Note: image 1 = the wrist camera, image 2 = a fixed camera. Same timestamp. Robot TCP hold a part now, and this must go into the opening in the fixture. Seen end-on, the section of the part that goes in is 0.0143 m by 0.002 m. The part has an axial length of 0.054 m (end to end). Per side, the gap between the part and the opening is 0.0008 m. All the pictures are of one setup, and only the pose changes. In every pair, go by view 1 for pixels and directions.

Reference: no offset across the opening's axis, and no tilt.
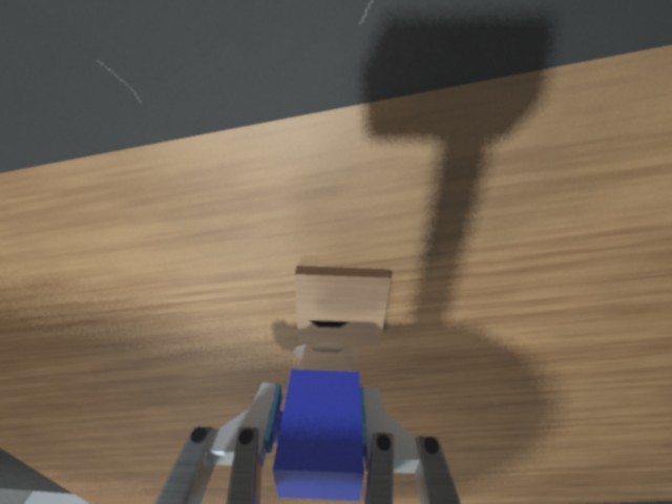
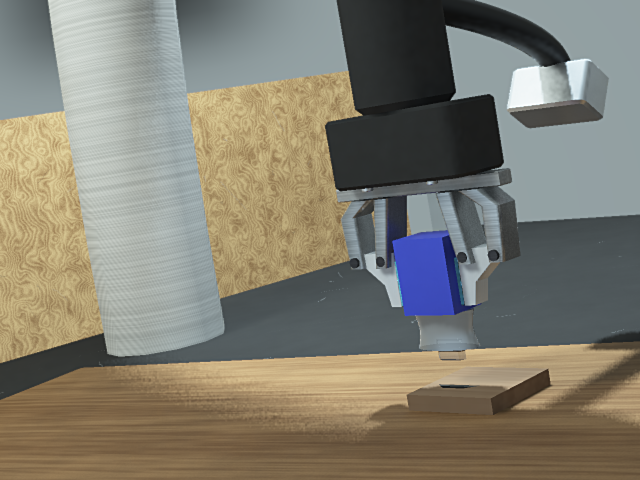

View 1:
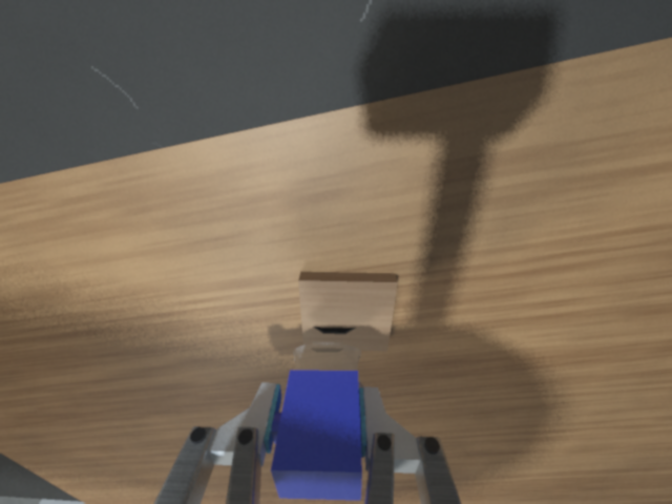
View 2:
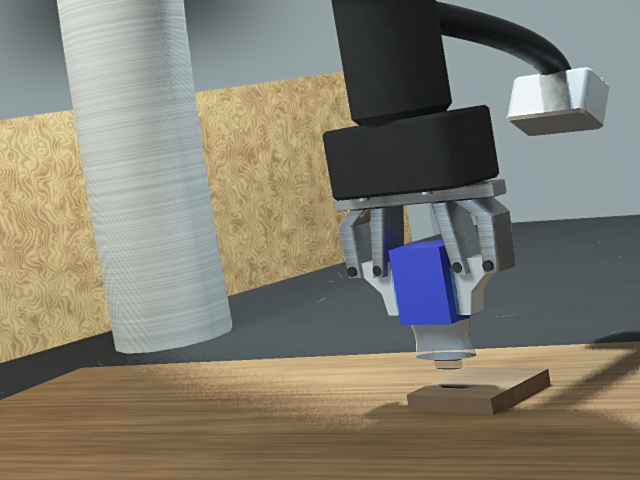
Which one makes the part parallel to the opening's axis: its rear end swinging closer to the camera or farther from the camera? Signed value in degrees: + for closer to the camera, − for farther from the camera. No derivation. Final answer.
0
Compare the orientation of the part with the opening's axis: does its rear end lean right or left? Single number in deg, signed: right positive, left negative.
0
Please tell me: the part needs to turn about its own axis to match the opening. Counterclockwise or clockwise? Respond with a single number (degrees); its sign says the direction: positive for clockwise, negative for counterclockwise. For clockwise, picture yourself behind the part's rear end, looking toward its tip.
2
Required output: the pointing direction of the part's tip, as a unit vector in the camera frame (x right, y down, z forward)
[0.03, -0.52, 0.86]

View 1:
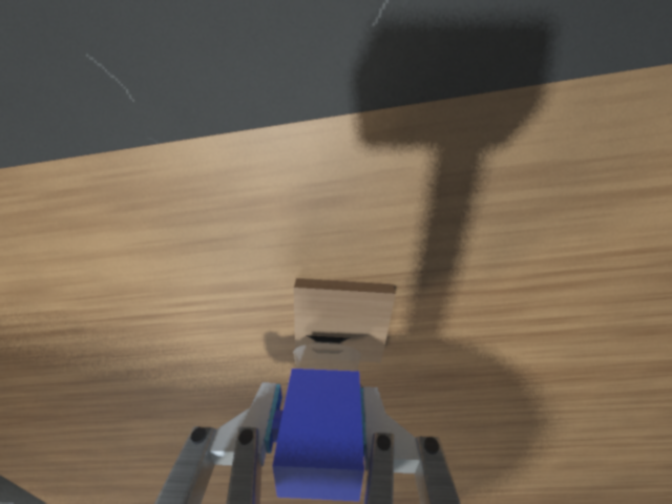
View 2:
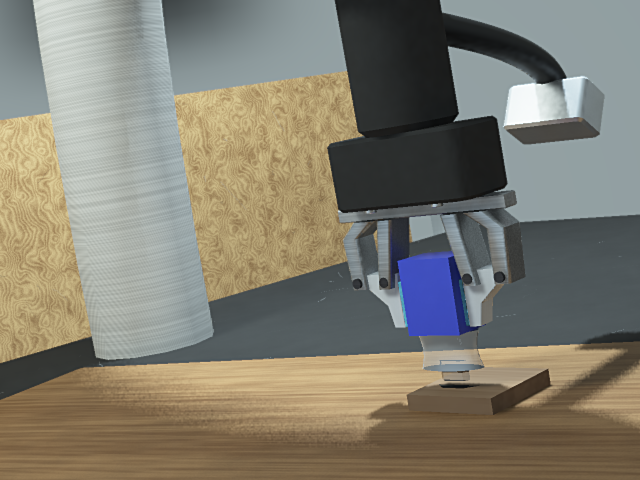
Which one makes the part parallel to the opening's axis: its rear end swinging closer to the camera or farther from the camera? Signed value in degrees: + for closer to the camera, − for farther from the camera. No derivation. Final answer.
-1
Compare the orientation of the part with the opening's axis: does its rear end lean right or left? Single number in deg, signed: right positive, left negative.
0
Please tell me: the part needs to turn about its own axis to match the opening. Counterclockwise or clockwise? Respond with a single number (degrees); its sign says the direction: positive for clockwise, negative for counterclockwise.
2
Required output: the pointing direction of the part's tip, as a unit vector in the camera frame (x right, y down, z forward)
[0.03, -0.48, 0.88]

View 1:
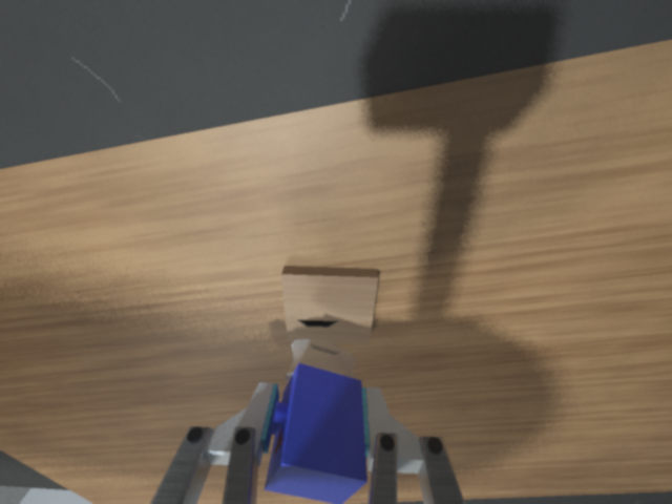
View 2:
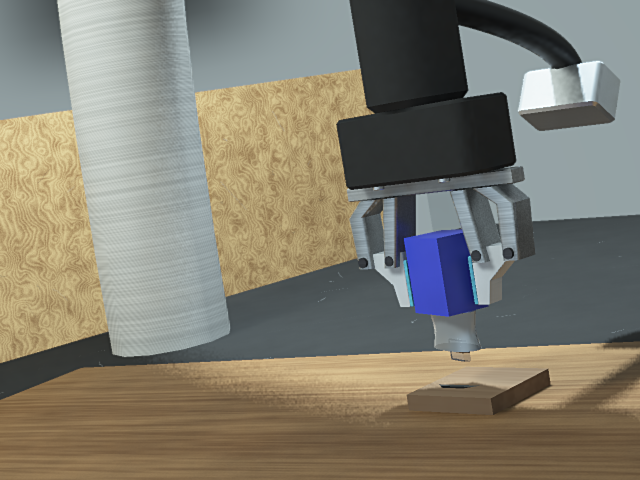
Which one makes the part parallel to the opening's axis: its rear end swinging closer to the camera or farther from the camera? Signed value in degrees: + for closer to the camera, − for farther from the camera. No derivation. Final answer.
-1
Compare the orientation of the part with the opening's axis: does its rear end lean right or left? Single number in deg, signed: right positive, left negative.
0
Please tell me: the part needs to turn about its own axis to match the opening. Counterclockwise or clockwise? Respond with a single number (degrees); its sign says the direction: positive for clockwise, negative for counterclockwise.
-21
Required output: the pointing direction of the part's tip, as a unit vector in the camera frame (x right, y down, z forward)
[0.03, -0.52, 0.86]

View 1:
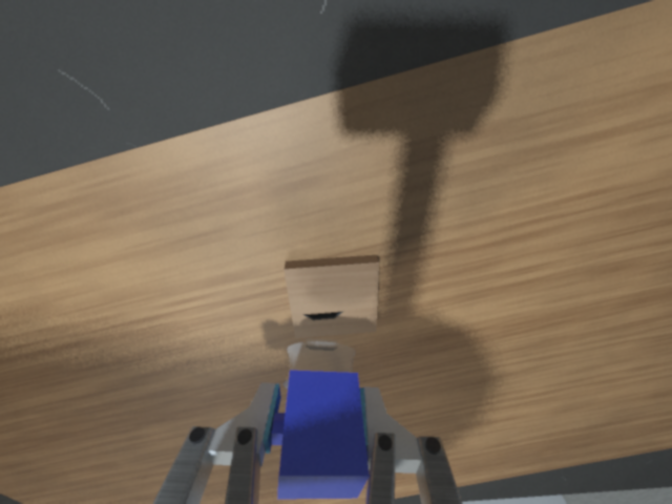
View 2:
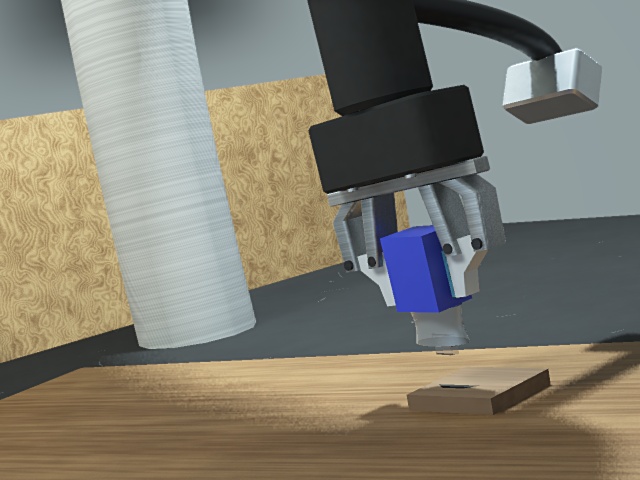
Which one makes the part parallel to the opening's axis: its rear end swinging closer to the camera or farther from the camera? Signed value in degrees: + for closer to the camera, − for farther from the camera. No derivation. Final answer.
4
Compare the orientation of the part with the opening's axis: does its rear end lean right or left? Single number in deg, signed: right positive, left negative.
-1
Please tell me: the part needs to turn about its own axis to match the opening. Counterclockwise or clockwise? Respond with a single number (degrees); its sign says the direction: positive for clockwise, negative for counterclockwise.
-10
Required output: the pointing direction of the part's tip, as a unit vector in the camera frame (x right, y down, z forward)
[-0.04, -0.57, 0.82]

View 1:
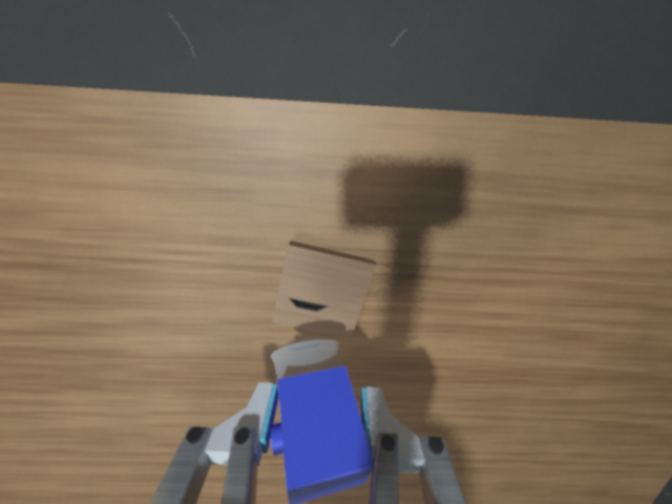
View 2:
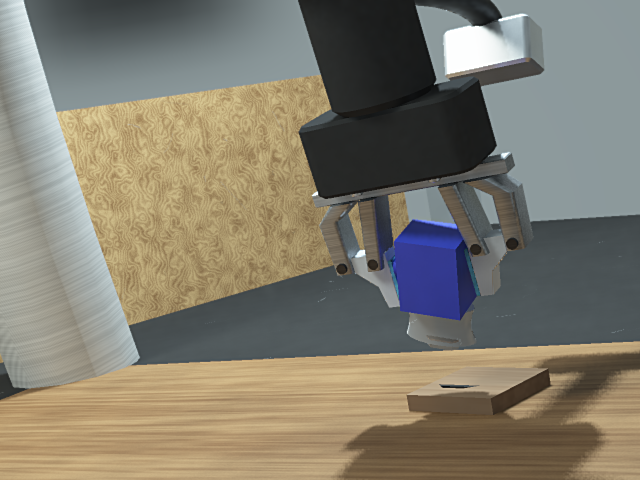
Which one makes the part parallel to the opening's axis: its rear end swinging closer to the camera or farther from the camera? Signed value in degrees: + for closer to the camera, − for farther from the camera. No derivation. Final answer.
16
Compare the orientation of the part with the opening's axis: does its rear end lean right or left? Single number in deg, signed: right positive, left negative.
15
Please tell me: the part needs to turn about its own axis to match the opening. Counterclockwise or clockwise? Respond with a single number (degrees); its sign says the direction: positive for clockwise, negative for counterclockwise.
13
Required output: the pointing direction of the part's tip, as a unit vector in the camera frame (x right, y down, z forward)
[-0.24, -0.61, 0.76]
